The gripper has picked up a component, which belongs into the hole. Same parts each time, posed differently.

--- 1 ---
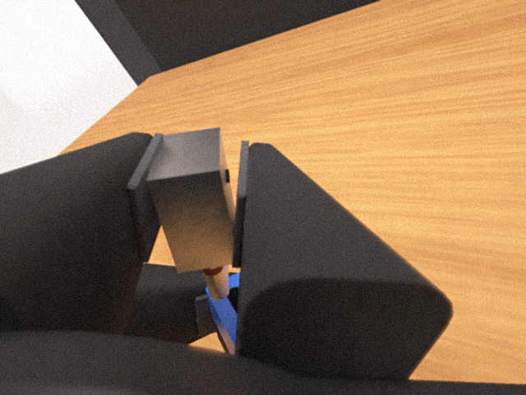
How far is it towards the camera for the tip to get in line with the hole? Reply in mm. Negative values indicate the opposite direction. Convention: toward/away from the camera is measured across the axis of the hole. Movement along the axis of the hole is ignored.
-2.4

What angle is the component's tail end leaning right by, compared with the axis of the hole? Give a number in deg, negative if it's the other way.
-1.6

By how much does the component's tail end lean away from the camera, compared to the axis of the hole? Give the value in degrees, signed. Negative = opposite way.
1.6

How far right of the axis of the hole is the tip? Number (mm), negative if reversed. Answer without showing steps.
-4.5

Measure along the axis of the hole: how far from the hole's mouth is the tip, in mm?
16.1 mm

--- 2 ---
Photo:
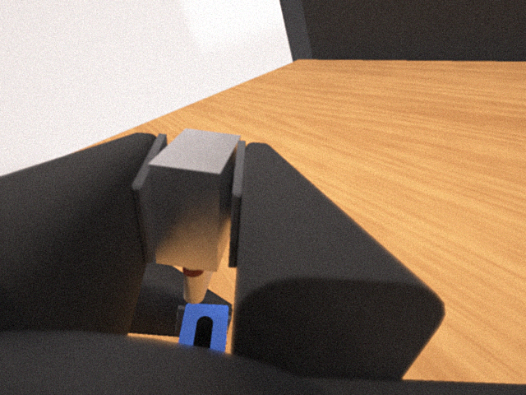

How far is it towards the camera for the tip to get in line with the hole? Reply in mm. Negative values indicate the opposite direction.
-2.9

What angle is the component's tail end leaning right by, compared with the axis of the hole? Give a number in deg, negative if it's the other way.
0.6

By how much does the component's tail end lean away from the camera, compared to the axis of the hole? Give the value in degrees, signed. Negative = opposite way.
7.3

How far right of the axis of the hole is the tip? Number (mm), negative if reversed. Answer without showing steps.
-0.3

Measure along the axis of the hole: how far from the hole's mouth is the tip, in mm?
30.4 mm

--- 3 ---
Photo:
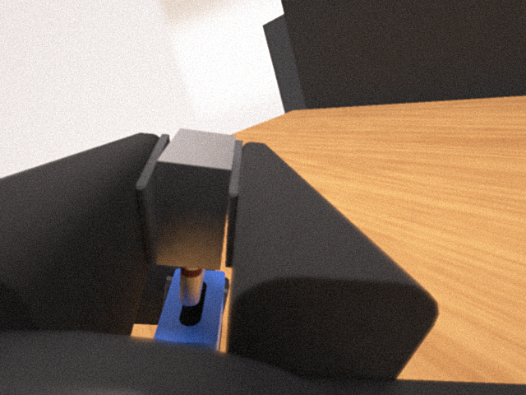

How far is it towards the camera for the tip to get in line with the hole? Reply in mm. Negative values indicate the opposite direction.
-1.7

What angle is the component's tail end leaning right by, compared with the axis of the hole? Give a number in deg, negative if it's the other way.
2.7

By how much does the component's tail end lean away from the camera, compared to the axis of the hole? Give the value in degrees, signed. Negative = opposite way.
-0.5

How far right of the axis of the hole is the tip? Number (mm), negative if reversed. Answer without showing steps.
-0.2

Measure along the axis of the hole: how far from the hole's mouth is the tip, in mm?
7.3 mm

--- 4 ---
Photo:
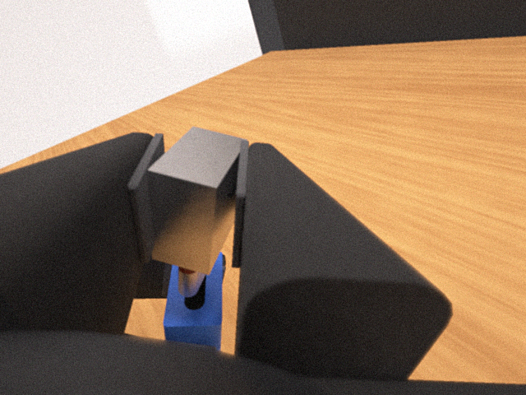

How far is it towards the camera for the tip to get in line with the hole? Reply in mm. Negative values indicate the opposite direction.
-2.6

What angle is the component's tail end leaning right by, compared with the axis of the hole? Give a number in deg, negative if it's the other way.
3.1

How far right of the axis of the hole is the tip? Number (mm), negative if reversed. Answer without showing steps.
0.2

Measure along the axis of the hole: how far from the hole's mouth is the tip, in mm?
7.1 mm

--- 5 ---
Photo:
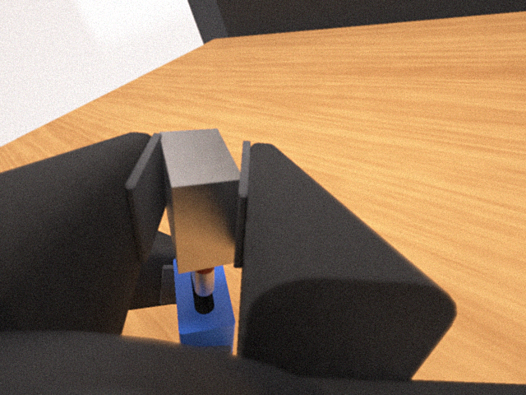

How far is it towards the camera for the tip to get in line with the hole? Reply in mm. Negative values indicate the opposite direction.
-2.1

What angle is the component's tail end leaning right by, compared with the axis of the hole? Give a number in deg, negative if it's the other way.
0.0

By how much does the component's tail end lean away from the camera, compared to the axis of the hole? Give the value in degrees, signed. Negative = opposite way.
0.0

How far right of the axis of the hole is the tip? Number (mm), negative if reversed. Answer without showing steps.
-0.4

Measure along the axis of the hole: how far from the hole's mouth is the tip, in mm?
9.2 mm

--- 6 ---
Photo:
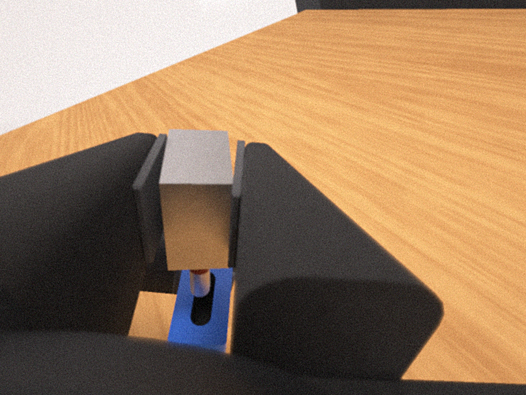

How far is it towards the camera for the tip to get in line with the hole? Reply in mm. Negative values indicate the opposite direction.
2.2

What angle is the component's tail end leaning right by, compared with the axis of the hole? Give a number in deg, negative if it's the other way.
0.4

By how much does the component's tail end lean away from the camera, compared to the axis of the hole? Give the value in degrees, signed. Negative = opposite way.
5.8

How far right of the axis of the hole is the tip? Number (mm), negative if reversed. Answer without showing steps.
-0.7

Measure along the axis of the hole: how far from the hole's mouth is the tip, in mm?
8.0 mm
